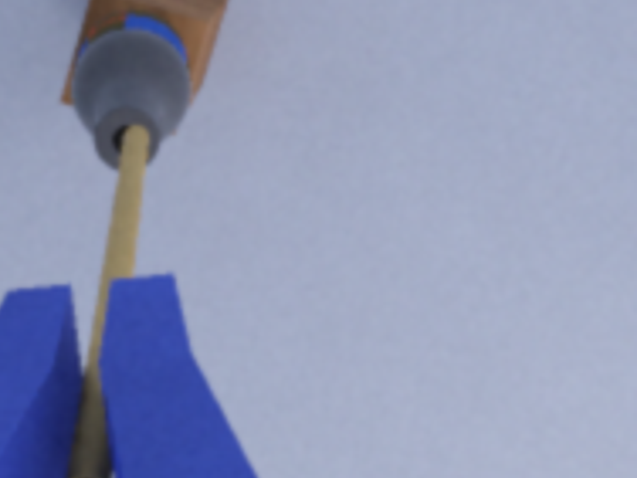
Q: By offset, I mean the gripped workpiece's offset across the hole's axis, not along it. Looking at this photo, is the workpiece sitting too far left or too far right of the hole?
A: It's sitting too far right.

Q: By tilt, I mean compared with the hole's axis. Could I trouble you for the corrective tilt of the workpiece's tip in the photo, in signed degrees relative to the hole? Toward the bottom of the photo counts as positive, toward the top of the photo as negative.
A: +3.2°

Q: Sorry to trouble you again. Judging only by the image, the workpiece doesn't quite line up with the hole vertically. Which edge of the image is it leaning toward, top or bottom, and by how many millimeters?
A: Top, 2 mm

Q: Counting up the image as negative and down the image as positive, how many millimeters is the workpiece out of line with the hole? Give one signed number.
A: -2 mm

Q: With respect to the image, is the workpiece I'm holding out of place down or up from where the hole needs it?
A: up
